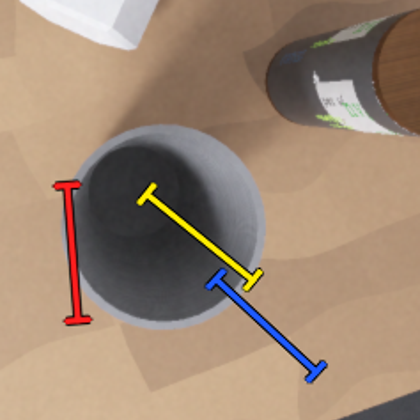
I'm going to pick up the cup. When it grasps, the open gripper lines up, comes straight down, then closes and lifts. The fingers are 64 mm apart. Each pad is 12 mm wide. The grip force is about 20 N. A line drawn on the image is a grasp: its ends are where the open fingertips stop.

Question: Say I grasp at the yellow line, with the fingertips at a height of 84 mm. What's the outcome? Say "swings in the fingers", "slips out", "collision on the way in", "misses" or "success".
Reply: success
